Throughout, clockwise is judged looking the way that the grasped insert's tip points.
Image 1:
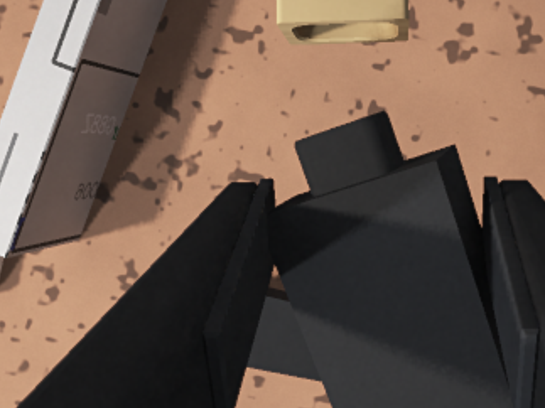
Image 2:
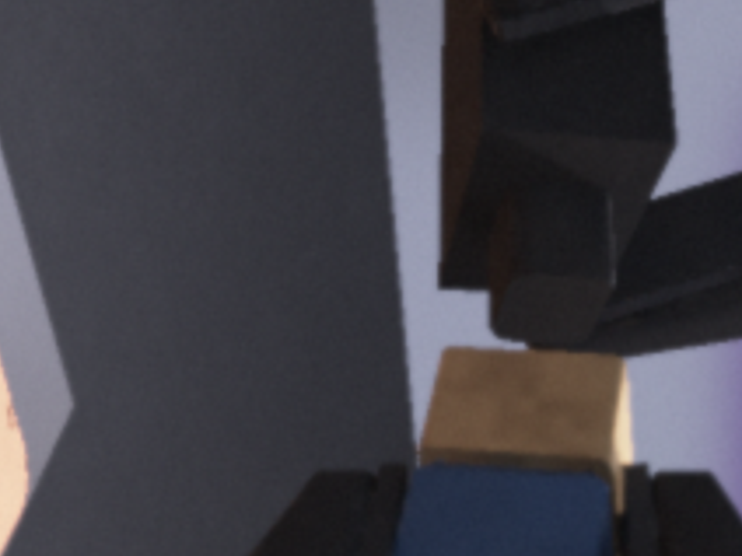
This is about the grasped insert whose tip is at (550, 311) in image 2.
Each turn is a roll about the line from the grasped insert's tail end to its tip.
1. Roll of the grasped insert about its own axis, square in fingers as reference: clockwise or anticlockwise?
Anticlockwise
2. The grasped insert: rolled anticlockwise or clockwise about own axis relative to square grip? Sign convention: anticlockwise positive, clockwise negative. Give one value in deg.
15
